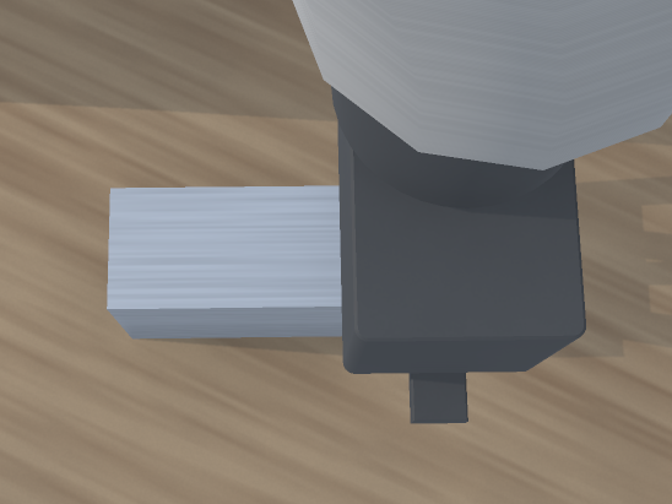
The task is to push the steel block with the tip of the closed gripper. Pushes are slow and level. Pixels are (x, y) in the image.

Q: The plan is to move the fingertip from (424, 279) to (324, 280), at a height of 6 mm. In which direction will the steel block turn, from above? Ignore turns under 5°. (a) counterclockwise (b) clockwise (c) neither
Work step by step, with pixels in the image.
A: In the image, it goes mostly left.
The center of mass is at (237, 266). Projected to the push's height, it's at (240, 280).
The push's line passes through the center of mass.
Pushing left, through the center of mass, slides it with almost no turn.
Answer: c
